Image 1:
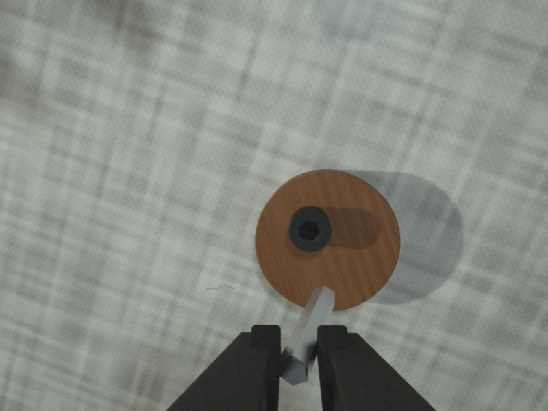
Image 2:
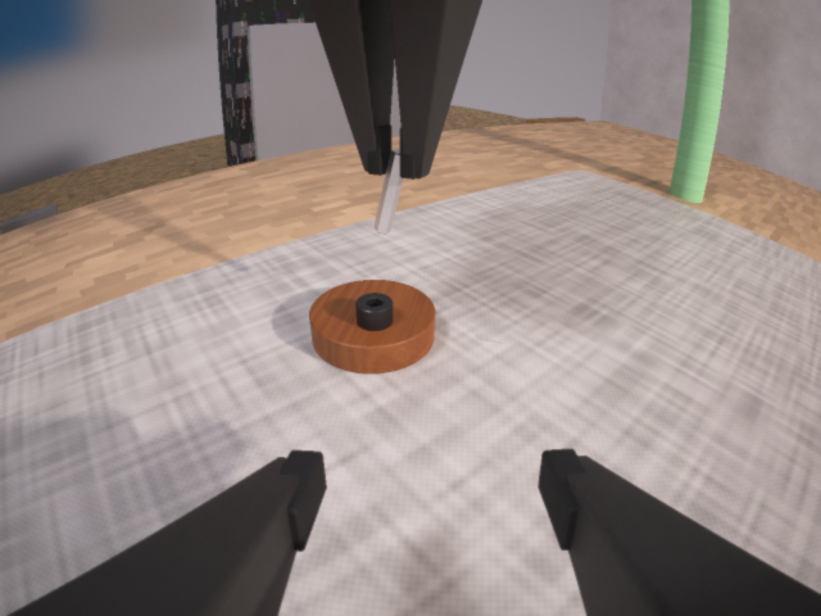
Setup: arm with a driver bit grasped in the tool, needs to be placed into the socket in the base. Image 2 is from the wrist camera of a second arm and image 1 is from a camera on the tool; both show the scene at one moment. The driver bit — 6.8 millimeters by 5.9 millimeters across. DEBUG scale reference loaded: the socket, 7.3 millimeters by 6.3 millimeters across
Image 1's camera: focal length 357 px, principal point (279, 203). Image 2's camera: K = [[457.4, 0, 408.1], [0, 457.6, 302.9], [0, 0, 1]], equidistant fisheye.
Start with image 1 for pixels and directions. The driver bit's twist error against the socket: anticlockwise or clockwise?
The twist error is clockwise.
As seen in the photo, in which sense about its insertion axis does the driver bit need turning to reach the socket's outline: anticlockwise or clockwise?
anticlockwise
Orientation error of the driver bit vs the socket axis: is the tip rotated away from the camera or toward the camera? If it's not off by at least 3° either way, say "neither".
neither
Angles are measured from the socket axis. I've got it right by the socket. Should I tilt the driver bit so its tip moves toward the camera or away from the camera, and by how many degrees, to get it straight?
Tip away from the camera, 2°
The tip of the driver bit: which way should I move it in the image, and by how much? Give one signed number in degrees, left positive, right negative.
13°
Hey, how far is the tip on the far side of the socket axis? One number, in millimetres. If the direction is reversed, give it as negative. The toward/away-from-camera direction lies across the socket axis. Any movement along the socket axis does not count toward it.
12.6
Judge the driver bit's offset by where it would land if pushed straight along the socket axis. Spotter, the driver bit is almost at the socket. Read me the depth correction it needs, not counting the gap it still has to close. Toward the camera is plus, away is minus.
+12.6 mm
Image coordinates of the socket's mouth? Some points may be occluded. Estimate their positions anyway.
(309, 231)
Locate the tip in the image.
(324, 296)
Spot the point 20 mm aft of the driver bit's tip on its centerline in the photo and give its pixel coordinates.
(308, 335)
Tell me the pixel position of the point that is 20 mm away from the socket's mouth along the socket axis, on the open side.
(309, 247)
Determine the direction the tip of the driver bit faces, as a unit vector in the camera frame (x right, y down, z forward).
[0.30, -0.20, 0.93]
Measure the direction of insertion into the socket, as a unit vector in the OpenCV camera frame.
[0.09, -0.16, 0.98]
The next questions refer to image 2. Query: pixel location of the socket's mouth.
(374, 301)
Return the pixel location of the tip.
(381, 230)
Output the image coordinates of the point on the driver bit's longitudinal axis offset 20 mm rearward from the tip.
(392, 184)
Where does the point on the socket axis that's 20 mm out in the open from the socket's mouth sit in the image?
(373, 256)
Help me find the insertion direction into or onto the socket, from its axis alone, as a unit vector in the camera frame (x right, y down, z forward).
[-0.02, 0.85, 0.52]
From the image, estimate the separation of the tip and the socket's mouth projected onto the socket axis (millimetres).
25.1
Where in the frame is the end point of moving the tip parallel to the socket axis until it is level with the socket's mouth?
(382, 286)
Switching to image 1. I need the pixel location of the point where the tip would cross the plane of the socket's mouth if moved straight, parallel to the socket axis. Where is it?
(321, 266)
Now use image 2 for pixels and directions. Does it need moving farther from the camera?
No.
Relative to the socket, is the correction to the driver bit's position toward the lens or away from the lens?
Toward the lens
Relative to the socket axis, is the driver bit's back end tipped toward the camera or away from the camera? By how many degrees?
5° toward
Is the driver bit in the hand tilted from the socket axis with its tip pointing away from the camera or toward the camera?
away
